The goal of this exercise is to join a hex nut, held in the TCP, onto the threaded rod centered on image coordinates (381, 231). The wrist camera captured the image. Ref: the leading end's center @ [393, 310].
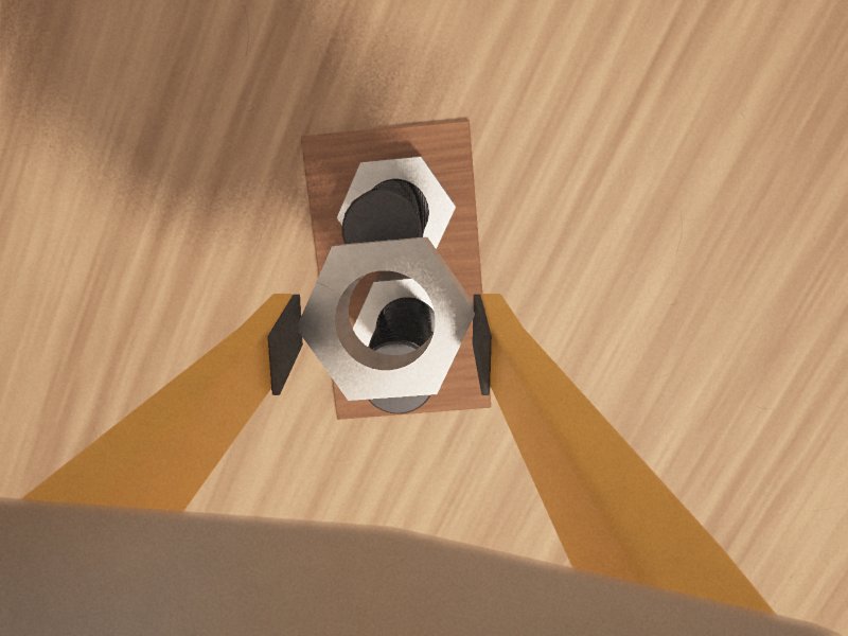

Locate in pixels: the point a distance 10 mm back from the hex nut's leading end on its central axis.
[388, 316]

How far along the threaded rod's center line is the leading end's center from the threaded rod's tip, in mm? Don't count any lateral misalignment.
Unclear from nearly end-on: roughly 0 to 15 mm. A side view would settle it.

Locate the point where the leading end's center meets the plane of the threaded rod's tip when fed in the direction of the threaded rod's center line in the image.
[396, 299]

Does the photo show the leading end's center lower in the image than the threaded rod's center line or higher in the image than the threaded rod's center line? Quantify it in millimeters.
16.8 mm lower

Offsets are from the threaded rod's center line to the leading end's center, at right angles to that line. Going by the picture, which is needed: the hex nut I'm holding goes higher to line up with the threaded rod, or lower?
higher

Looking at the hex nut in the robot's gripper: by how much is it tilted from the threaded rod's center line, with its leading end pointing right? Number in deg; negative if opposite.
1.8

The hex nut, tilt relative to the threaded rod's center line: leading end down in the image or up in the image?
Down

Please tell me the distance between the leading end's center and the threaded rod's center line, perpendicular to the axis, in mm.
17.2
